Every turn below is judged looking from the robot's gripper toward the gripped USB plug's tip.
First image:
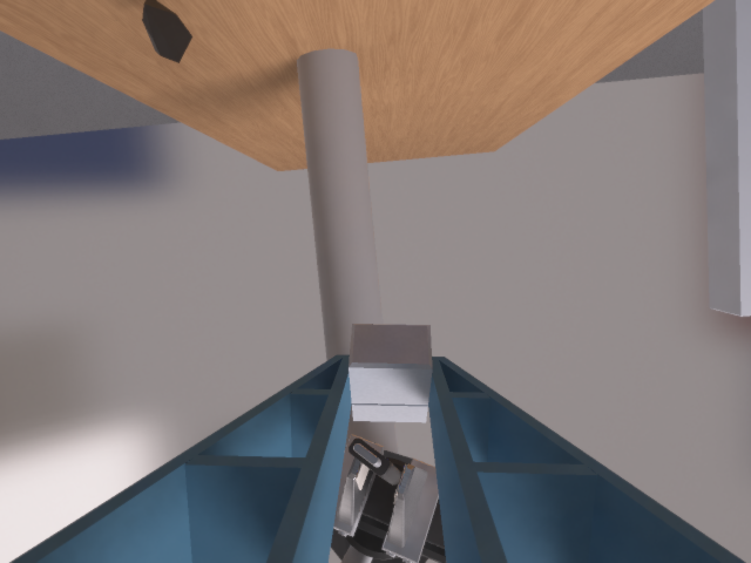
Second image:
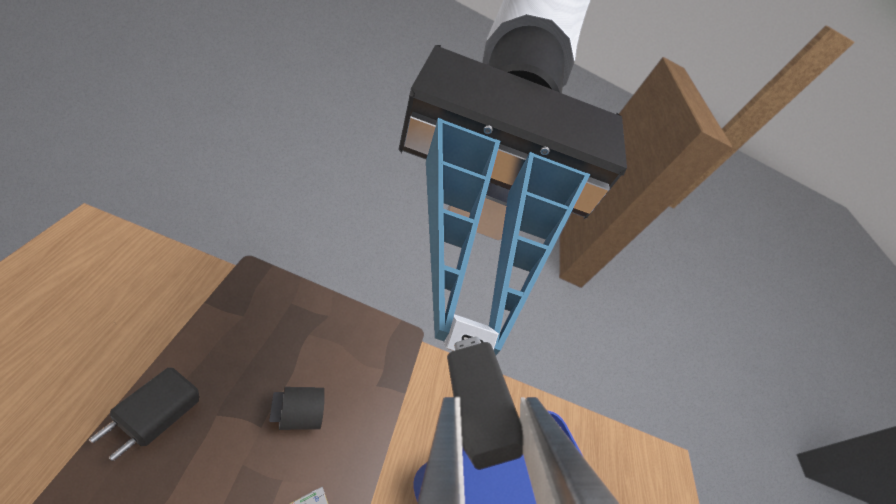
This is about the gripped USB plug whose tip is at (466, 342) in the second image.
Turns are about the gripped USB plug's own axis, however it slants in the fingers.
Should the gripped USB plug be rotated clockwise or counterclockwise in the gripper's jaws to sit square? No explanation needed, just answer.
clockwise
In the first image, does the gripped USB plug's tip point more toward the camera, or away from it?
toward
